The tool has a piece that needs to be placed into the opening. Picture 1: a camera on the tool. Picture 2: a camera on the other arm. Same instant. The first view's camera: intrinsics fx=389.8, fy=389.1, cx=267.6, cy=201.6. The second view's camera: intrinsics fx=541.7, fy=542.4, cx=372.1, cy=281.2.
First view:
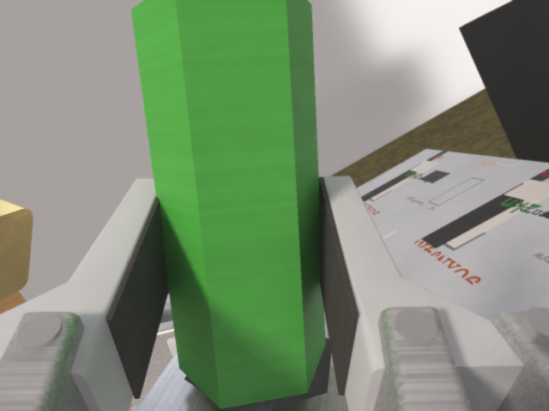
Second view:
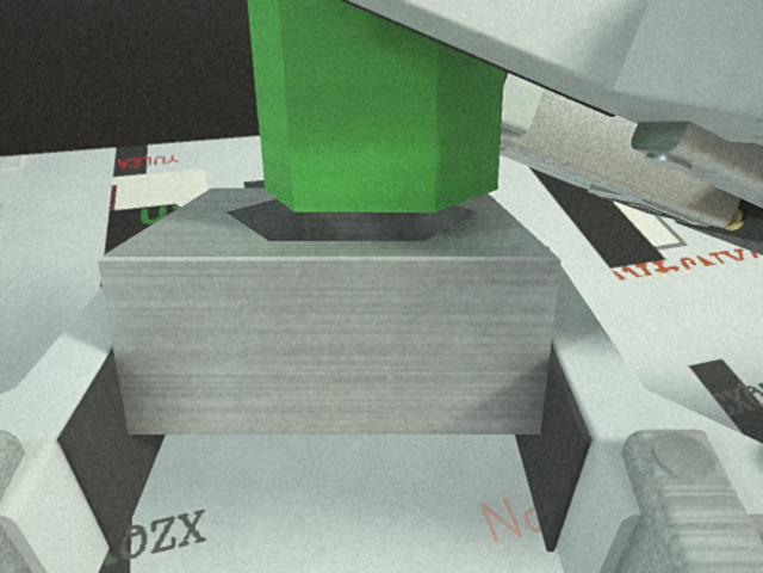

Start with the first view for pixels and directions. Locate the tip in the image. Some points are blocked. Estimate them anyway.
[254, 356]
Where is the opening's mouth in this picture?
[262, 358]
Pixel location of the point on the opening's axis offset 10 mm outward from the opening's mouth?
[258, 318]
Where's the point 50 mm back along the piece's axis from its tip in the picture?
[233, 117]
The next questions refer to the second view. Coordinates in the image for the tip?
[378, 189]
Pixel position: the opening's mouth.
[351, 212]
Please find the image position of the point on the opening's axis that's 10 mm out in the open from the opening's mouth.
[350, 137]
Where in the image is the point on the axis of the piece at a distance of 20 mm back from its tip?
[374, 26]
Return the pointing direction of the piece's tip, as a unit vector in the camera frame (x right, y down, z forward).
[0.02, 0.94, 0.34]
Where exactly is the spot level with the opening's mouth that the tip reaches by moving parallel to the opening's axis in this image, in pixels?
[378, 213]
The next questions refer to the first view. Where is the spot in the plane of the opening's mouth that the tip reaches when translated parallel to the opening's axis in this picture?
[255, 369]
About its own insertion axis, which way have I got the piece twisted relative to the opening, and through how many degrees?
Clockwise, through 7.5 degrees.
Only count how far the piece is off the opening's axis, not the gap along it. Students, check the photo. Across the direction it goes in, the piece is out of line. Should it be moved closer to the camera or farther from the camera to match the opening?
Farther
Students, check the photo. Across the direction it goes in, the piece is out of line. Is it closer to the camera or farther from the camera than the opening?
Closer
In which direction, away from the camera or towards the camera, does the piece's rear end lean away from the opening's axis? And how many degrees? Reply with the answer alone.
Away, 1.4°
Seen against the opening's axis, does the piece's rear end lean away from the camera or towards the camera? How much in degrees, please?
Away, 1.4°
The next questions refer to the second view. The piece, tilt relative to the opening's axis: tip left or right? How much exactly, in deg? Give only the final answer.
Right, 1.4°
